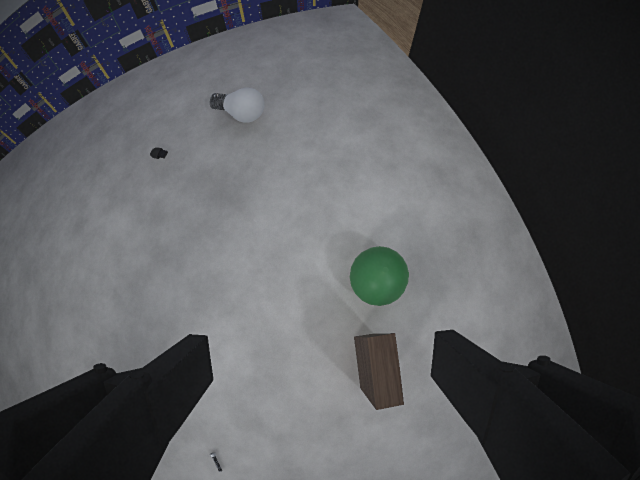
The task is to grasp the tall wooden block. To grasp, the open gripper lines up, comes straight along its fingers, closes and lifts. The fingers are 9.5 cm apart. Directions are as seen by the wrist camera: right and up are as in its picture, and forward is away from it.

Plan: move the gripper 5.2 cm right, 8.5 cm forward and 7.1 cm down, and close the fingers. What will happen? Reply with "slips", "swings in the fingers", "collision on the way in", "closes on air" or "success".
closes on air
